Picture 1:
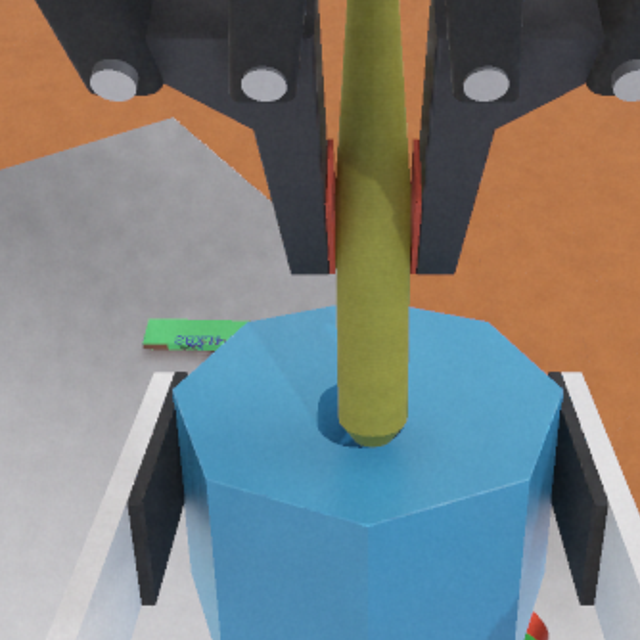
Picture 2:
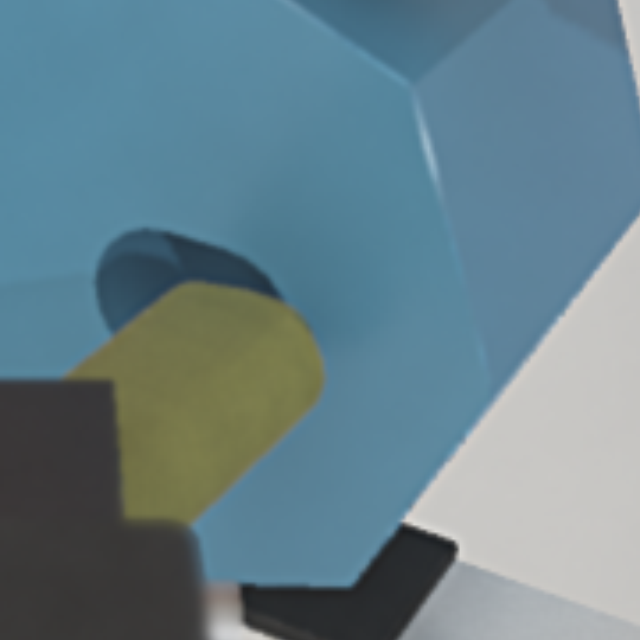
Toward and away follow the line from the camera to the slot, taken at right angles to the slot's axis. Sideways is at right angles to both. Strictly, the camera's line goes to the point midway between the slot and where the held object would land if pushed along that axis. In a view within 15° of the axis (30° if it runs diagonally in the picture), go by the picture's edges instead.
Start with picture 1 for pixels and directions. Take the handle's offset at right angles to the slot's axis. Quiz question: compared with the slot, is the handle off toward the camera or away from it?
Toward it
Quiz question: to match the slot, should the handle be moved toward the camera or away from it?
Away from it
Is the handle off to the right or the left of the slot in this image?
The right
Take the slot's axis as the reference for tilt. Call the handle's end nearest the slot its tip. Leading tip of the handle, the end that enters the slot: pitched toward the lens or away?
Toward the lens
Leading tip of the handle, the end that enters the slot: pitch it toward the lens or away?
Away
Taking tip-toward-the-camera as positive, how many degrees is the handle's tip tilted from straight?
3 degrees
